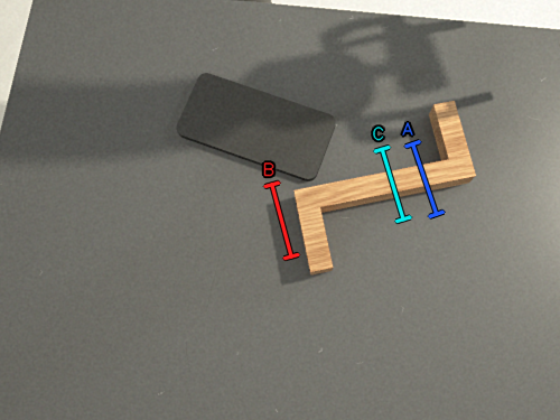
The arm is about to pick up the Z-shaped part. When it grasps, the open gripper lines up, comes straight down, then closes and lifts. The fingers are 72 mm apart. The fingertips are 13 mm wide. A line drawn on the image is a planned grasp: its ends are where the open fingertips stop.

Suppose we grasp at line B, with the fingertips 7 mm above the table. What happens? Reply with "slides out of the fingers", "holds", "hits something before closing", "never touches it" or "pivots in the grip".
never touches it
